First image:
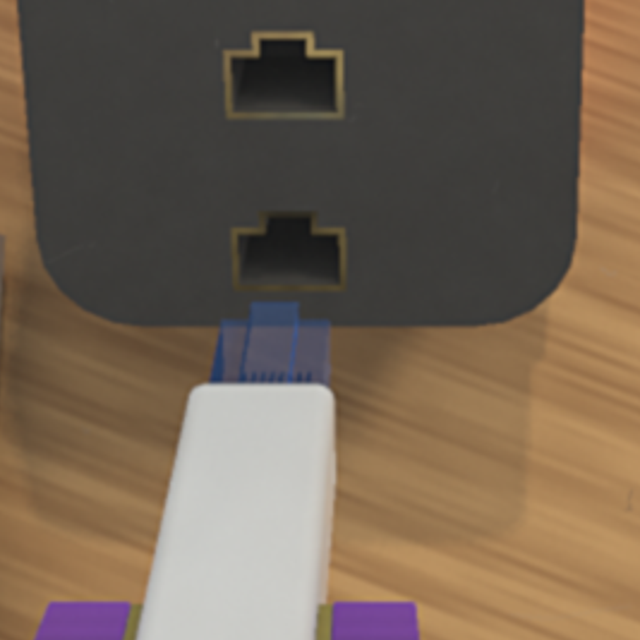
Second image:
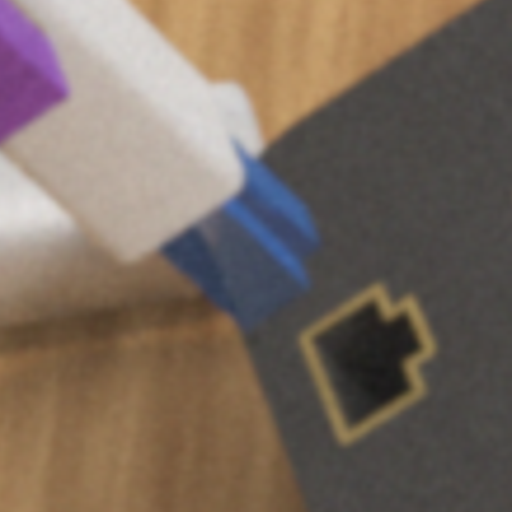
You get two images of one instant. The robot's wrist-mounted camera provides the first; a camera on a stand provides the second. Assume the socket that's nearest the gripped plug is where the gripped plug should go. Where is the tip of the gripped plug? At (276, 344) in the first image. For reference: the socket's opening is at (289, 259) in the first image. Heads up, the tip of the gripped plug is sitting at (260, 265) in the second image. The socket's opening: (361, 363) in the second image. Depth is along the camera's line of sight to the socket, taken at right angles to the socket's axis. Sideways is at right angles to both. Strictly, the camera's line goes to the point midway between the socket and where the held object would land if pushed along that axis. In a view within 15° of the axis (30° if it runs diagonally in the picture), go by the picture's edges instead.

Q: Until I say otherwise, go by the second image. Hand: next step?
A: It's lined up and straight, so slide it straight in.
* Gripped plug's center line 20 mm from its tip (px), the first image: (258, 469)
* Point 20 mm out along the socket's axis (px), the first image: (274, 362)
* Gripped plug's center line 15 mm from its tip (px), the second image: (164, 173)
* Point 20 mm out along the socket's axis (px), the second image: (241, 246)
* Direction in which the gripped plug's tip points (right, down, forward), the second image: [0.49, 0.55, 0.68]
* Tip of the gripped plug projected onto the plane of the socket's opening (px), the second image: (362, 363)
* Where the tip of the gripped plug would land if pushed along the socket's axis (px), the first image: (288, 259)

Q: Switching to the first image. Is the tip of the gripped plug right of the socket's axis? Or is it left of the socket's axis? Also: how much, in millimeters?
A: 0.0 mm
